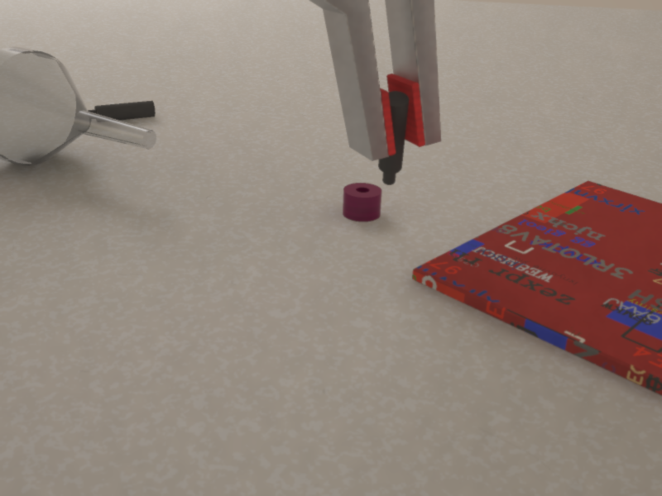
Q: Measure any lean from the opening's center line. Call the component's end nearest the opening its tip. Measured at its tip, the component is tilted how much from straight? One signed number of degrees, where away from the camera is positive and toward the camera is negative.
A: +20°
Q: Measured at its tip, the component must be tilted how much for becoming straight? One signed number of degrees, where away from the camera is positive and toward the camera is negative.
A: -20°
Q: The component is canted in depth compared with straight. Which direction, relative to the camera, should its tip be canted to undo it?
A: Toward the camera
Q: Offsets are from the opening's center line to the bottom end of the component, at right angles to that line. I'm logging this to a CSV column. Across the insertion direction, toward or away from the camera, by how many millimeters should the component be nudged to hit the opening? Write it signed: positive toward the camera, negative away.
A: -16.2
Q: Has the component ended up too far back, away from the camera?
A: No
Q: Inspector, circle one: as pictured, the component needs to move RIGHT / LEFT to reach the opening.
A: Left
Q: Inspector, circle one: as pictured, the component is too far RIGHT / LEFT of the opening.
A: Right
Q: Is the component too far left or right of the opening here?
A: right
